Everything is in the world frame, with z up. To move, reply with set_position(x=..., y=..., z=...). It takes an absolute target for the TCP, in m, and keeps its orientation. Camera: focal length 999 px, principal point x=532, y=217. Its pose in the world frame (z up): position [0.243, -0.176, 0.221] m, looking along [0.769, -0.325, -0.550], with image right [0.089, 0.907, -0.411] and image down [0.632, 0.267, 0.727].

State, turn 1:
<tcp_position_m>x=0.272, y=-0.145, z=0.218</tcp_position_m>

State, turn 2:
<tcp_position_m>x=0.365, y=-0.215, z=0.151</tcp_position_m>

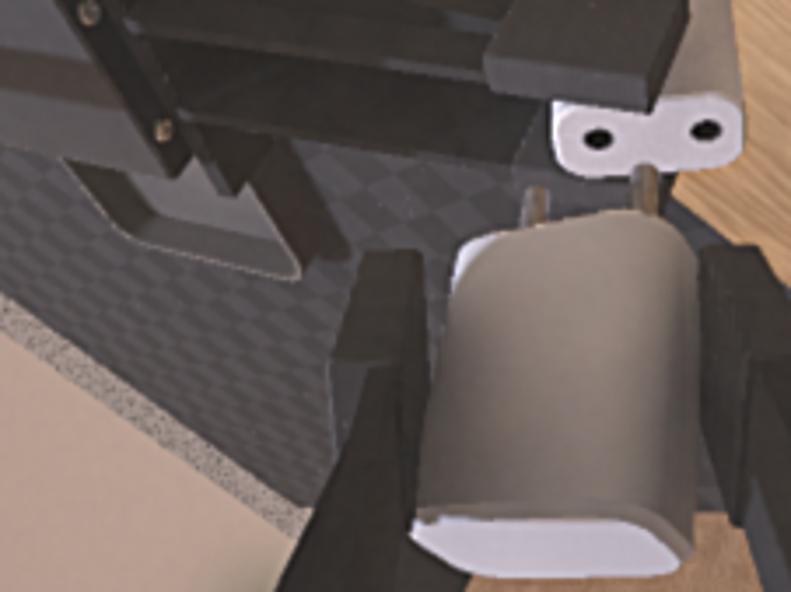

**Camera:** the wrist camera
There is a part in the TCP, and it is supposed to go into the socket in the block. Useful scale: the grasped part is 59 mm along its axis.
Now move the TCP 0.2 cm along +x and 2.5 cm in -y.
set_position(x=0.367, y=-0.240, z=0.151)
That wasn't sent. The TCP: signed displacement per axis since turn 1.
x=0.093, y=-0.070, z=-0.067
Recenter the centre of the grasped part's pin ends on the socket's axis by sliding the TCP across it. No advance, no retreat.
set_position(x=0.374, y=-0.205, z=0.147)
